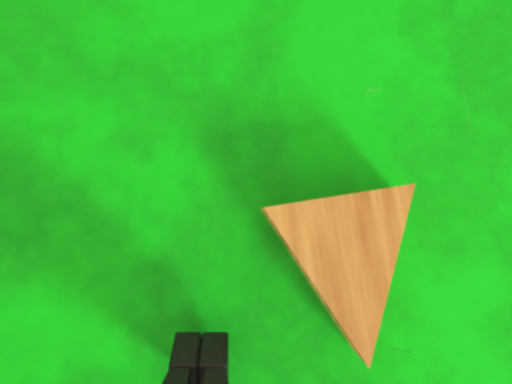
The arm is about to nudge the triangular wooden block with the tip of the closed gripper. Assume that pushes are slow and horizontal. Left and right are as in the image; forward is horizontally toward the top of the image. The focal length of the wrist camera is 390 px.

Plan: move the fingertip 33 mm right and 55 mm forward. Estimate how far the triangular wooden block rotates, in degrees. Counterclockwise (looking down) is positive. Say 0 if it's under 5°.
-35
